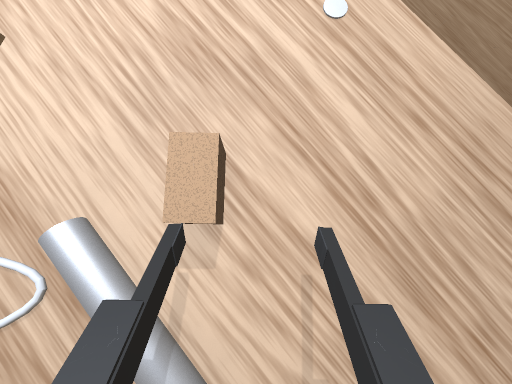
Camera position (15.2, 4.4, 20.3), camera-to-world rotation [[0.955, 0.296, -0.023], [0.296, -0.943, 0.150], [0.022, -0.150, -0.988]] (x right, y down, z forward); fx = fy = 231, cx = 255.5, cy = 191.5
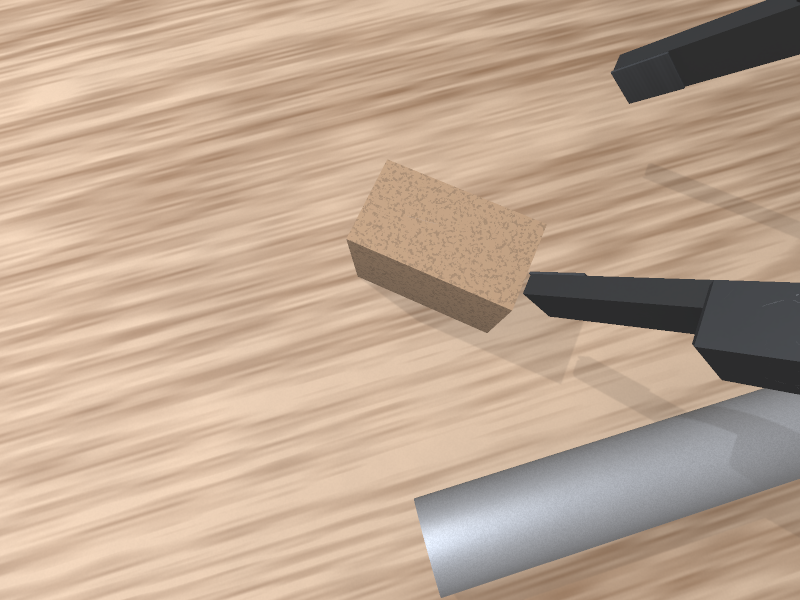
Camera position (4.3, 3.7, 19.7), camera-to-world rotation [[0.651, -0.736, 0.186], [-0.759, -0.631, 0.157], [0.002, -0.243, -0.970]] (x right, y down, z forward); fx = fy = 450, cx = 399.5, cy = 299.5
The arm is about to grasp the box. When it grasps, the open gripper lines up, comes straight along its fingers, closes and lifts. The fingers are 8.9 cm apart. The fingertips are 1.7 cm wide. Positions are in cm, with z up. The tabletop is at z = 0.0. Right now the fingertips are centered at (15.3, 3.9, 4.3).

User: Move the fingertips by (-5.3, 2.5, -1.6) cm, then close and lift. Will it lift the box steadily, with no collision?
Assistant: Yes

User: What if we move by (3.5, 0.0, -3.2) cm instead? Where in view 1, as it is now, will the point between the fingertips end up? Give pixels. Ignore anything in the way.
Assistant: (292, 246)

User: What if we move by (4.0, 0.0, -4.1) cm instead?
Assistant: (295, 246)

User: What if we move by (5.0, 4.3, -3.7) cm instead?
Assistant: (321, 202)

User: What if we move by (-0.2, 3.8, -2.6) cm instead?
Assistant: (262, 187)

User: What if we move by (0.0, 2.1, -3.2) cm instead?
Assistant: (258, 208)
